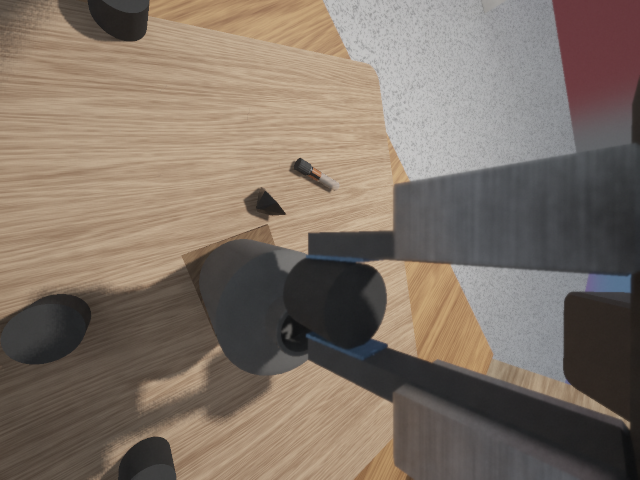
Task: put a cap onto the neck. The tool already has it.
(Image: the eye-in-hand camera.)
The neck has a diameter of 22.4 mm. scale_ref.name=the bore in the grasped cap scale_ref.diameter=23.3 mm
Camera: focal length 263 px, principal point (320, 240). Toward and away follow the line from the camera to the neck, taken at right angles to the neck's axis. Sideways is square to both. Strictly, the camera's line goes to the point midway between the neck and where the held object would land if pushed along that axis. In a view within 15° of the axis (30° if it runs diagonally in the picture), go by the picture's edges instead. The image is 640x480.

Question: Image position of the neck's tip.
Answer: (302, 329)

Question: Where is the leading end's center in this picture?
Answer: (313, 289)

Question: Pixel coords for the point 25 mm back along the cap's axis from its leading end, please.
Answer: (357, 305)

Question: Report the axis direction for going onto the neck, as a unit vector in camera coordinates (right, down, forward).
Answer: [-0.48, -0.06, 0.87]

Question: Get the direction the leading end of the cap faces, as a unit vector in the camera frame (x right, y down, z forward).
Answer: [-0.58, -0.06, 0.81]

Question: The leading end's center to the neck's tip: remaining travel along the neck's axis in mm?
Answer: 1.7 mm

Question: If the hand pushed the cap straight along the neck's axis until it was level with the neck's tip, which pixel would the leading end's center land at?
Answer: (311, 288)

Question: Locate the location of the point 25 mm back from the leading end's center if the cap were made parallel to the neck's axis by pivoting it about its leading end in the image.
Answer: (350, 307)

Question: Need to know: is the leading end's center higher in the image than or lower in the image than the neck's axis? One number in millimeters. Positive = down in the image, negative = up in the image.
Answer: -15.1

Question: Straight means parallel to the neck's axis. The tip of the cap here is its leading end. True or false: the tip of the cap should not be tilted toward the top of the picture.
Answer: False

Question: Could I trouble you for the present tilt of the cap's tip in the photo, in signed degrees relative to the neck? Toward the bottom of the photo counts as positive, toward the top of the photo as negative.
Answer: +4.1°

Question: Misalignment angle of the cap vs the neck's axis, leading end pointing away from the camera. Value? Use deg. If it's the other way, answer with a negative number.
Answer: -5.1

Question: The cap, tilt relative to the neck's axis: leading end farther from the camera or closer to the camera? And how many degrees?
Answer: Closer, 5.1°
